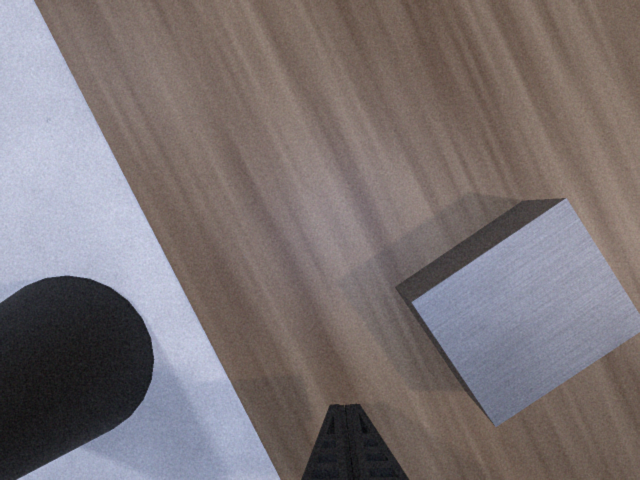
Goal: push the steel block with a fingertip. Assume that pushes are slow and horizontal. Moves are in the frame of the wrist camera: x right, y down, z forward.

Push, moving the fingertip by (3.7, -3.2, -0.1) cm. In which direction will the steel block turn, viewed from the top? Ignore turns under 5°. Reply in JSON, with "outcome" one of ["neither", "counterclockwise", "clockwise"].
{"outcome": "clockwise"}
